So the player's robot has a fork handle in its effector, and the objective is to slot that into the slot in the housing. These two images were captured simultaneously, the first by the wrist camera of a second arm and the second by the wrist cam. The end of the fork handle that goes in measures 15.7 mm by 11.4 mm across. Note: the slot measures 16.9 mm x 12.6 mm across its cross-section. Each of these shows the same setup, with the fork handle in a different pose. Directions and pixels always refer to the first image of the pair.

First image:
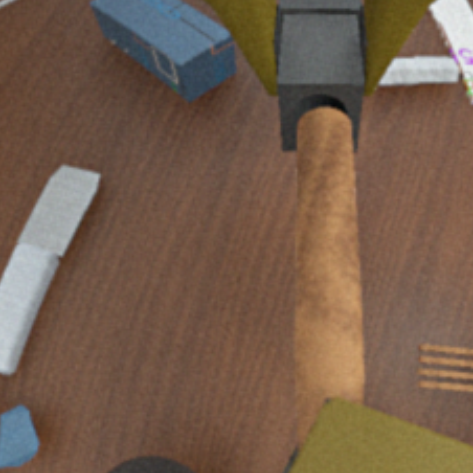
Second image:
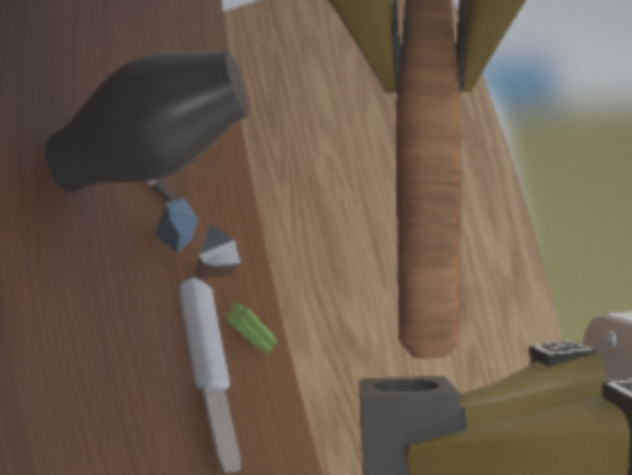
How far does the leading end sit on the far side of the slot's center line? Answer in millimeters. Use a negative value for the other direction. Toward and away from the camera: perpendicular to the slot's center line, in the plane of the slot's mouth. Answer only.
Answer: -5.8
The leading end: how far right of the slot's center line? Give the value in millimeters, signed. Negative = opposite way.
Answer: +0.9
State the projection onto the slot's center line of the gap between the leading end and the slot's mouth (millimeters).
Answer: 7.8

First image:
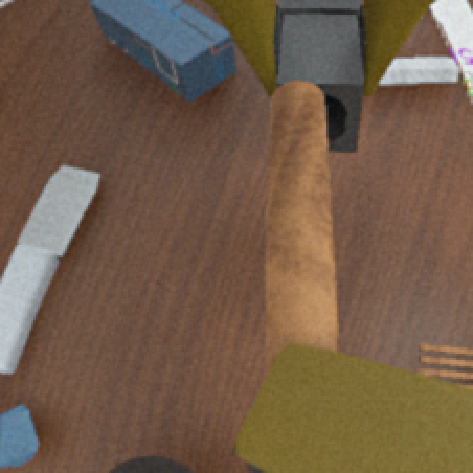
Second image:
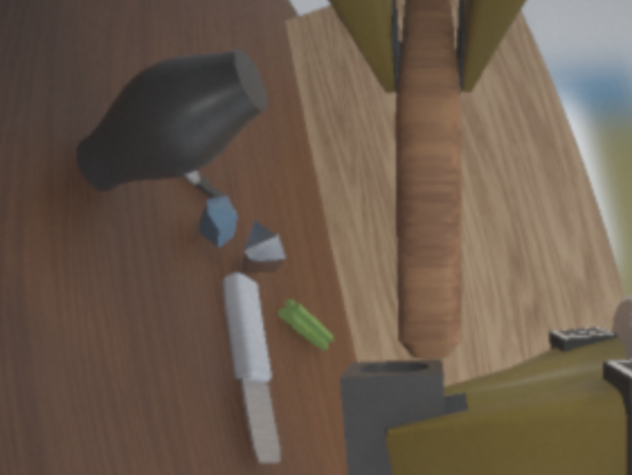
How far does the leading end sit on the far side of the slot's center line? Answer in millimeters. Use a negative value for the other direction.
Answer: -8.6
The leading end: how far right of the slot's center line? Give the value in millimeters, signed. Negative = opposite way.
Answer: -5.2
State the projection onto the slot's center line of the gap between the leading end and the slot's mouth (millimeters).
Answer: 1.8

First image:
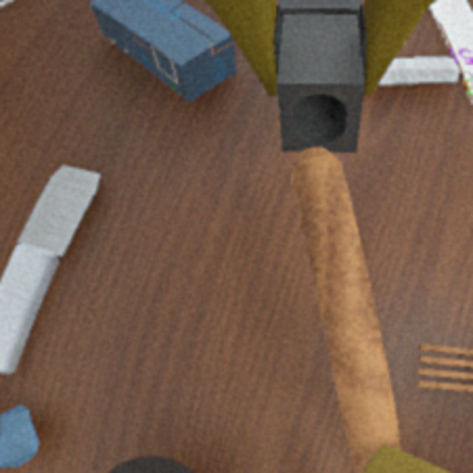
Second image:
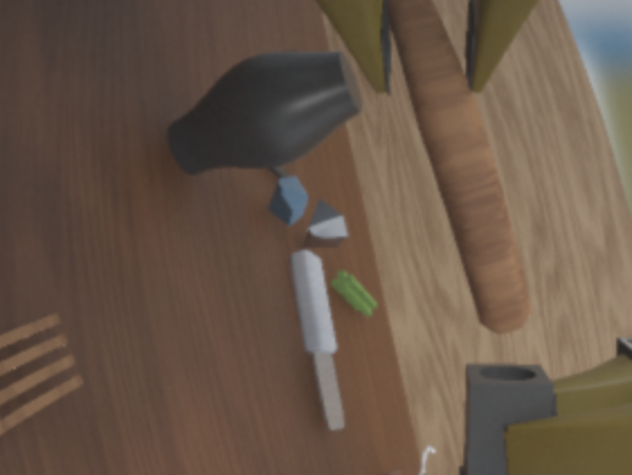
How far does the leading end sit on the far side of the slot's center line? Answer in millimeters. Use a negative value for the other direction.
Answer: +0.1
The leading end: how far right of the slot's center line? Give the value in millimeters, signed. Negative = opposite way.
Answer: -1.7
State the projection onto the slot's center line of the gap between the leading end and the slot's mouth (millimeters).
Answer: 13.6

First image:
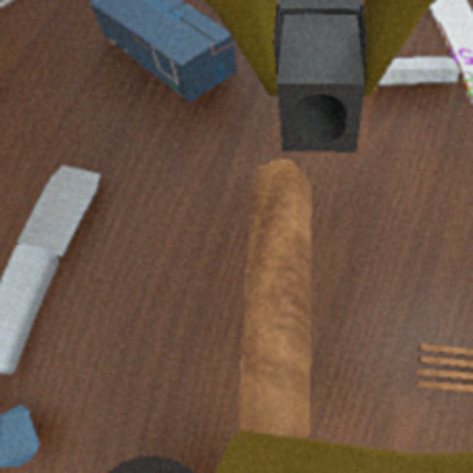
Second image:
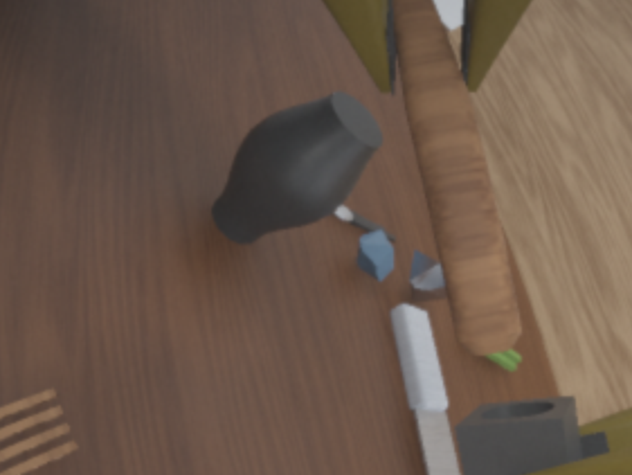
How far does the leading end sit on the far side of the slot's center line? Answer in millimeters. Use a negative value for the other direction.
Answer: +6.3
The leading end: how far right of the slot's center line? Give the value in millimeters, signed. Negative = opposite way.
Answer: -8.2
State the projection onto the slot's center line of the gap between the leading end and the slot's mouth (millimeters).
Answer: 12.7

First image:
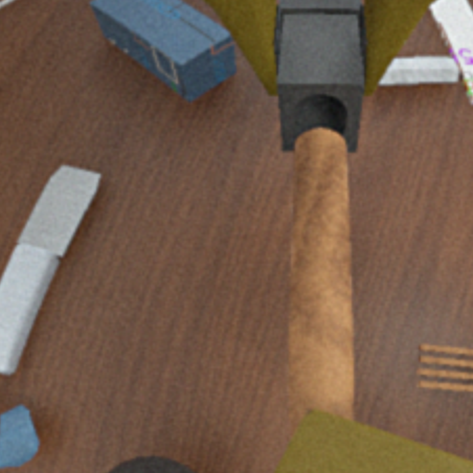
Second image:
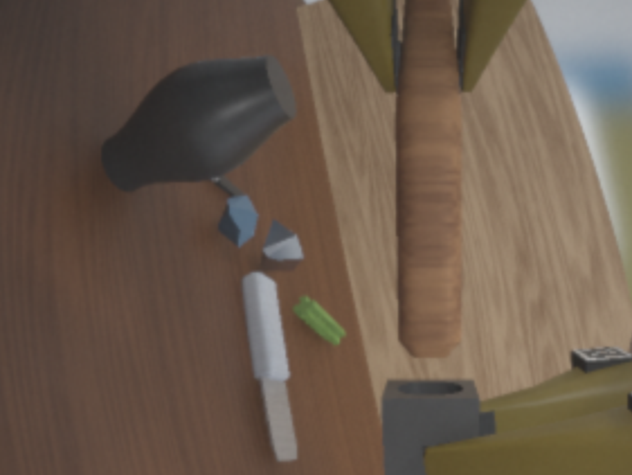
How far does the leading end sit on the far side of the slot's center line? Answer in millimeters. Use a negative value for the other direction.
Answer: 0.0
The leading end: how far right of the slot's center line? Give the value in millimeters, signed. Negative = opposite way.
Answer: 0.0
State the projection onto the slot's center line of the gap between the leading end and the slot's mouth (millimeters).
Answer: 8.5
